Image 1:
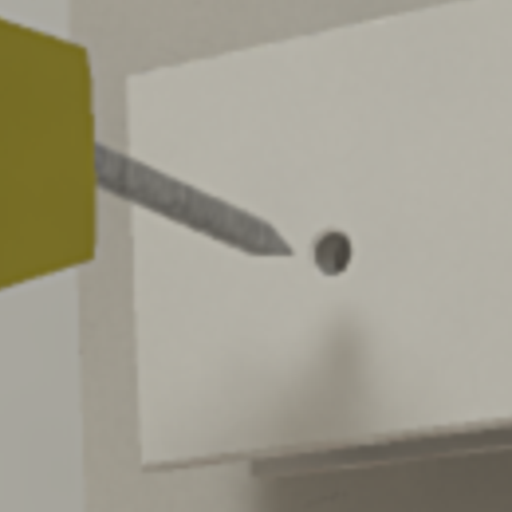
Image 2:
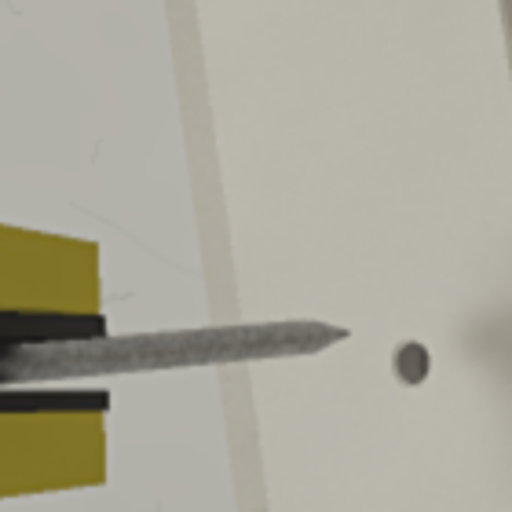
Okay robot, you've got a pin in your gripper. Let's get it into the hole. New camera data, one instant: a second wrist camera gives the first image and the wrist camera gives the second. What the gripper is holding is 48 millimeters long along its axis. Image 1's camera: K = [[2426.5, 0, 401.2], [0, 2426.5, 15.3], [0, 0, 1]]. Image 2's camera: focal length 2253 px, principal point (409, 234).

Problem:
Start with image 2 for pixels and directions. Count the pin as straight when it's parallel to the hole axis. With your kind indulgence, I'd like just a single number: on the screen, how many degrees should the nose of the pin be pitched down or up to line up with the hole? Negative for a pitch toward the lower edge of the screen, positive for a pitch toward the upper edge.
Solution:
-2.2°

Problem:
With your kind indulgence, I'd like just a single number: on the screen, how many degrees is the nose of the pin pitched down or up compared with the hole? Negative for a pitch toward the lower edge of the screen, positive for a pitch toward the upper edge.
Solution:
+2.2°

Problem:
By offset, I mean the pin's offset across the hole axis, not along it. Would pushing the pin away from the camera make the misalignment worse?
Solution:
No

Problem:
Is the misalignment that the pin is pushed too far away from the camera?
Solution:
No

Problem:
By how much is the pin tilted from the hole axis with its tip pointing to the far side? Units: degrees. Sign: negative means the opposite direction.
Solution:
-8.6

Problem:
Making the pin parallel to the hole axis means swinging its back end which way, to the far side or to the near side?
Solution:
Near side

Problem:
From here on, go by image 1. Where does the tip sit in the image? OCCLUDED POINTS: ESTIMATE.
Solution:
(291, 253)

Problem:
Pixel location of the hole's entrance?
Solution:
(330, 253)

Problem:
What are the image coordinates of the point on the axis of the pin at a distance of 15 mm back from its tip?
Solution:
(173, 199)

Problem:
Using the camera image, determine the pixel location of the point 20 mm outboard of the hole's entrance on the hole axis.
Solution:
(185, 223)

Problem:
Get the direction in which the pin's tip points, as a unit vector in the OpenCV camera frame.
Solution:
[0.54, 0.34, 0.77]

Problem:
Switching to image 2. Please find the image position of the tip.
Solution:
(348, 333)

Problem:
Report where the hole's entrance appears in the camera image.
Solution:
(410, 363)

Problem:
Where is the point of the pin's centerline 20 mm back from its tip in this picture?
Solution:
(157, 350)

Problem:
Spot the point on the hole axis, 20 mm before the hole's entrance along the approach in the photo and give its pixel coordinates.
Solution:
(258, 371)

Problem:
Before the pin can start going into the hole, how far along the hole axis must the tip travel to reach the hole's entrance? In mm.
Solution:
10 mm

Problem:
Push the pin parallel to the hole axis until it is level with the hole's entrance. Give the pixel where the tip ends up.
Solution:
(419, 330)

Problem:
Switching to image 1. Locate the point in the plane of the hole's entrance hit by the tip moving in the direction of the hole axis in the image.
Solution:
(358, 266)
